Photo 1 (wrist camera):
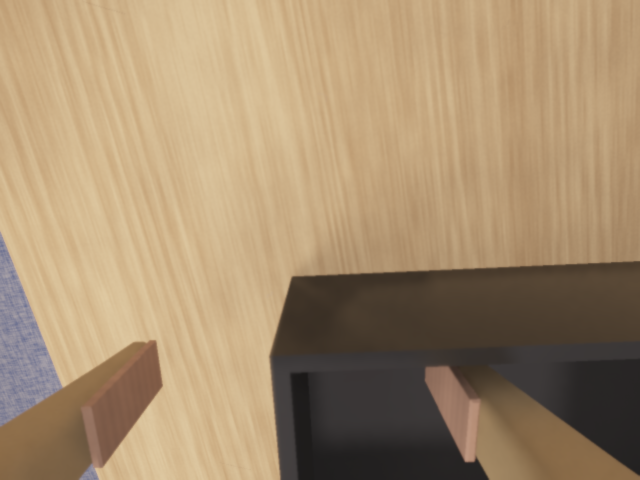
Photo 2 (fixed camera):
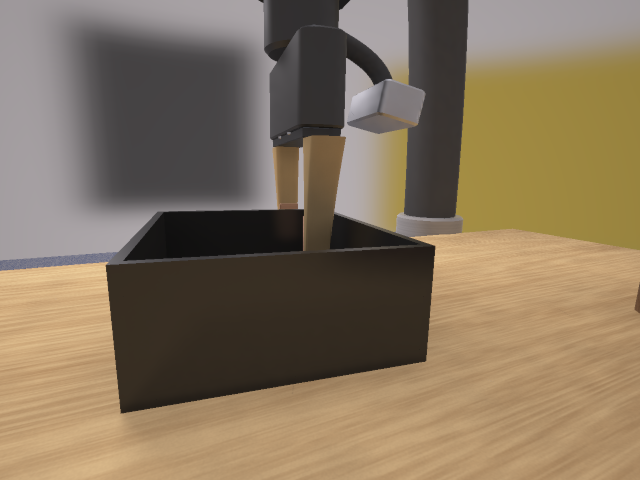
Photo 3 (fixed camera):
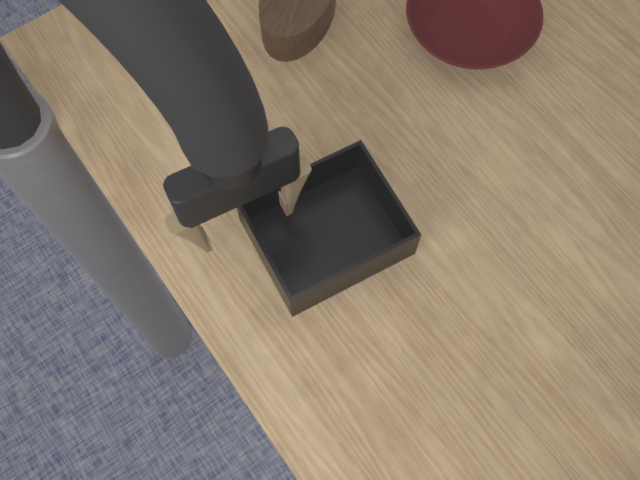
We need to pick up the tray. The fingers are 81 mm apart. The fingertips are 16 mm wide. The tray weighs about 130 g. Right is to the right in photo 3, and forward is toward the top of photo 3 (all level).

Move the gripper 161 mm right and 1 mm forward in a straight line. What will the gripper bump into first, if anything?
The tray
